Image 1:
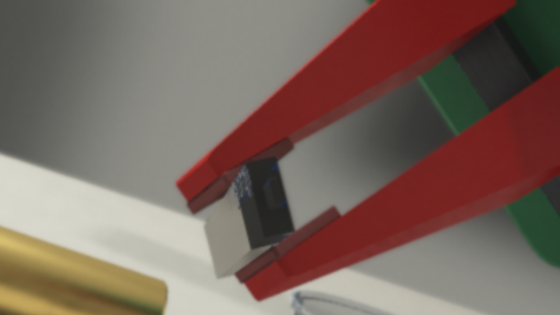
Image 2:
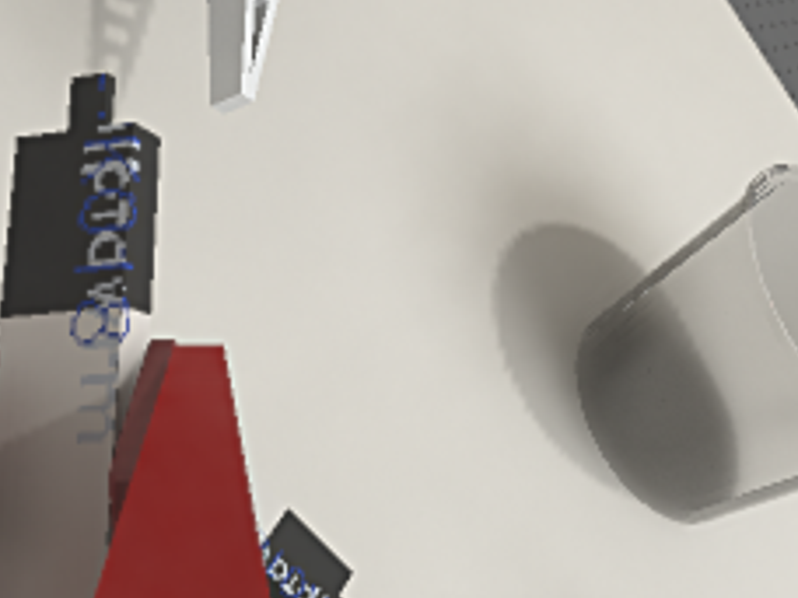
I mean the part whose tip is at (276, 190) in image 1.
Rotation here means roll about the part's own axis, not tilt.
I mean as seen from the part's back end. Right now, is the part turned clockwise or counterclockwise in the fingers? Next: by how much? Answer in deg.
Counterclockwise, 21°

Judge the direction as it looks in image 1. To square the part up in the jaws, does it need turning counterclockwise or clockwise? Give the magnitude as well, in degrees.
Counterclockwise, 21°

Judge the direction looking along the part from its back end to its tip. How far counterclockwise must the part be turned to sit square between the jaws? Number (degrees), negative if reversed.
-21

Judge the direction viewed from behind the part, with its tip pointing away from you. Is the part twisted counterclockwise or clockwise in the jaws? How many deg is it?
Counterclockwise, 21°
